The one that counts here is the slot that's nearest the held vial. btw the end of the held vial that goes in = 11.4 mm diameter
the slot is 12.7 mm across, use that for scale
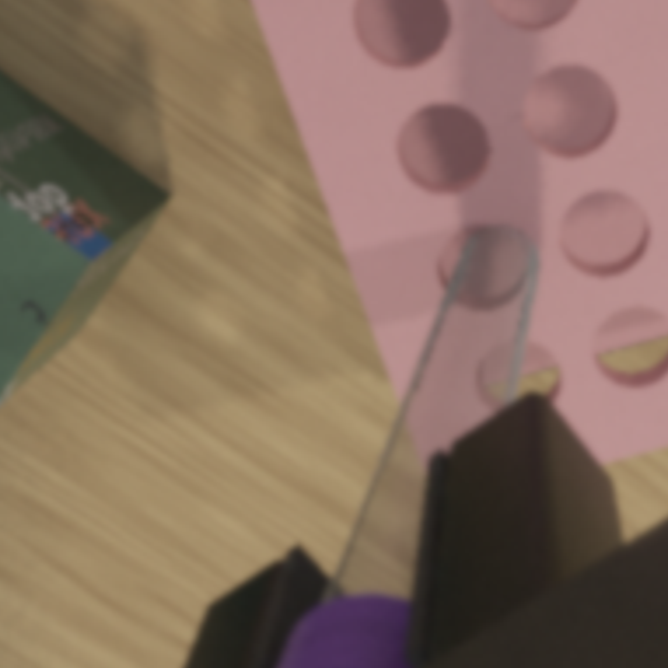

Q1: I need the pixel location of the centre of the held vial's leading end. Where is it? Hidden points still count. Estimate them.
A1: (500,261)

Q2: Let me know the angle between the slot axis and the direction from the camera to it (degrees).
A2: 18°

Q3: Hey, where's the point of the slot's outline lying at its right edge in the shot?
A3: (527,270)

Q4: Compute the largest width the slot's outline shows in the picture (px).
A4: 90 px

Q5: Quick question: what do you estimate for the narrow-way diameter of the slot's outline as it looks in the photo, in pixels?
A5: 85 px

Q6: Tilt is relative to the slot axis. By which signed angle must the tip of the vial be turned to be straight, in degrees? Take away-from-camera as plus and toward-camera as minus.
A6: +3°

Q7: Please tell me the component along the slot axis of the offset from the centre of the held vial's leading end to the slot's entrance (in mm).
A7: 2 mm

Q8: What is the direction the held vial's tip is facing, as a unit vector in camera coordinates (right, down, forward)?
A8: [0.08, -0.40, 0.91]

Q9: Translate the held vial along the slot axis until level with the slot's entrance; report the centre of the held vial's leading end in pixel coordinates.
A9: (500,257)

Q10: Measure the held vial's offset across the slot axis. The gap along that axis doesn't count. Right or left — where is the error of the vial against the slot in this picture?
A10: Right

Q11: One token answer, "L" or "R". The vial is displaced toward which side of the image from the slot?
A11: R

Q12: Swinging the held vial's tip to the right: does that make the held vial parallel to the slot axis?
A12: No

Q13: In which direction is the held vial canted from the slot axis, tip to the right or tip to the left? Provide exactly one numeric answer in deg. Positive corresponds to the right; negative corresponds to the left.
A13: +5

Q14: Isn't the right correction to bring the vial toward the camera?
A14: No

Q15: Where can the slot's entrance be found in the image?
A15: (482,269)

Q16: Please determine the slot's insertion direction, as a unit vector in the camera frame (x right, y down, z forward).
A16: [-0.02, -0.36, 0.93]

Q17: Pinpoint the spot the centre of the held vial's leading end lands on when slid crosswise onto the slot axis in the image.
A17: (482,273)

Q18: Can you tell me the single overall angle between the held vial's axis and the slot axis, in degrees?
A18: 6°
